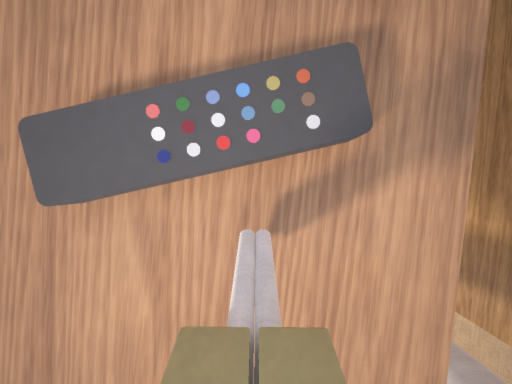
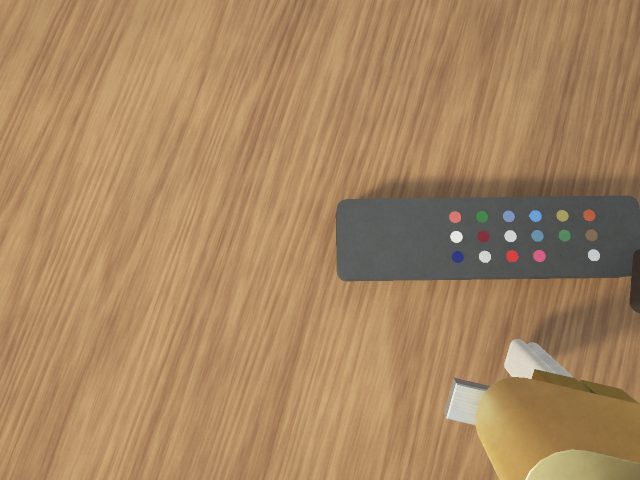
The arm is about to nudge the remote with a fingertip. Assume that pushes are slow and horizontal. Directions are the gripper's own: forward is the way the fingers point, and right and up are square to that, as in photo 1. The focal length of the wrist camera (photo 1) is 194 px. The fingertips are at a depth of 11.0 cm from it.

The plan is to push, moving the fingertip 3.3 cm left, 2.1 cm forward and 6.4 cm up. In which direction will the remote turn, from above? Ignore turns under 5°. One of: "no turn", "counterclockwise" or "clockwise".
no turn
